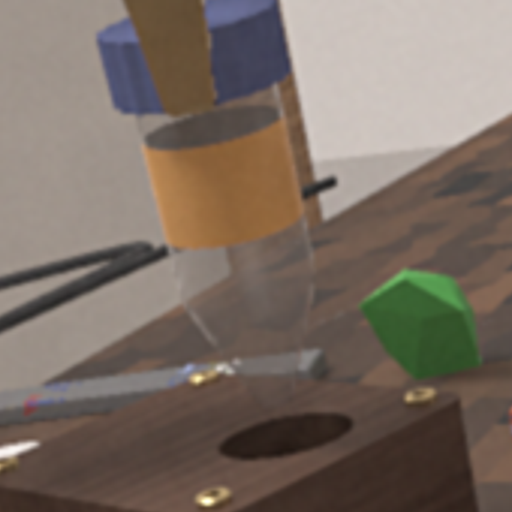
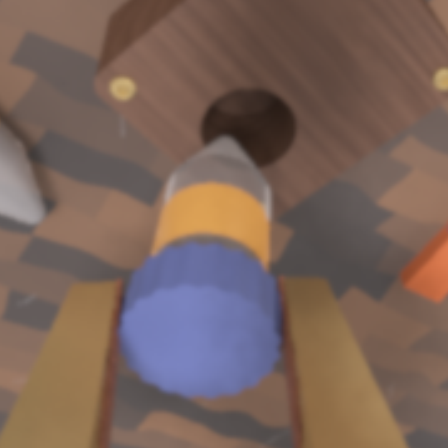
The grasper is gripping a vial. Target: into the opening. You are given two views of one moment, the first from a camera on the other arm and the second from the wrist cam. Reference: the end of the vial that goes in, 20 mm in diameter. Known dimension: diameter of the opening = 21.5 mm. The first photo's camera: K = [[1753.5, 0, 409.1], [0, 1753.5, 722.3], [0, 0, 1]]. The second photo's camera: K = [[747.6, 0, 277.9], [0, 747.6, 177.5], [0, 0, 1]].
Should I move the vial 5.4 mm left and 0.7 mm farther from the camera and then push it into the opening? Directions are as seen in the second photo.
Not yet. That move goes the wrong way. Tilt the vial's tail end 5.8° right, pivoting on its leading end. Move the vial 5.4 mm right and 0.7 mm farther from the camera. Then push it straight in.
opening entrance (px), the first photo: (286, 435)
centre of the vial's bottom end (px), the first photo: (275, 401)
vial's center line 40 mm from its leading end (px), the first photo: (214, 135)
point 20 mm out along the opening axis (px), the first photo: (258, 309)
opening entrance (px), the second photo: (248, 130)
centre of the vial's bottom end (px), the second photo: (225, 147)
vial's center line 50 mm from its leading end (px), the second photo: (202, 317)
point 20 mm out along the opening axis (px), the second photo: (254, 183)
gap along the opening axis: 7.0 mm
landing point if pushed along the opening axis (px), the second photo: (224, 129)
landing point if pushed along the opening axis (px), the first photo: (285, 446)
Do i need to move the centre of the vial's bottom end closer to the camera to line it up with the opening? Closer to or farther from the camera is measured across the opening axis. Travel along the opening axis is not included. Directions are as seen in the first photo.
no
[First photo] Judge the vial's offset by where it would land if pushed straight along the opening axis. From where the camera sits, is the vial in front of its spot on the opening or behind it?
in front
